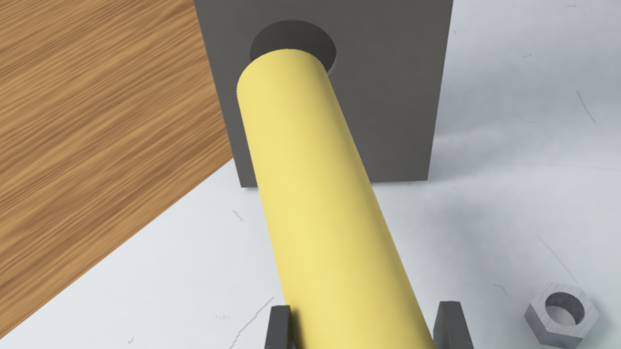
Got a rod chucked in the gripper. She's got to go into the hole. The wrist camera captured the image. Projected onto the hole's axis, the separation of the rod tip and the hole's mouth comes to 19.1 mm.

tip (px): (282, 87)
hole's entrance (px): (293, 56)
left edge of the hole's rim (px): (250, 54)
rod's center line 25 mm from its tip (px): (300, 144)
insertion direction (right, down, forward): [0.01, -0.78, 0.62]
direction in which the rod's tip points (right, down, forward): [-0.23, -0.75, 0.62]
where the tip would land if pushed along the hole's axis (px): (284, 49)
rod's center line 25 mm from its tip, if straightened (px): (279, 147)

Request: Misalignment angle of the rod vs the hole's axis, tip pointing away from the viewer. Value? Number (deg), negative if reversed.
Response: 2

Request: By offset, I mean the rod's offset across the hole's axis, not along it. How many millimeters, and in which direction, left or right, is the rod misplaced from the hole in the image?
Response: 3.0 mm, left

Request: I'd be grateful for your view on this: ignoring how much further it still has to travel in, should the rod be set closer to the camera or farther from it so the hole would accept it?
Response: farther

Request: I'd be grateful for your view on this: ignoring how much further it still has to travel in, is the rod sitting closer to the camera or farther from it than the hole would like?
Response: closer
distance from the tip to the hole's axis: 0.42 cm
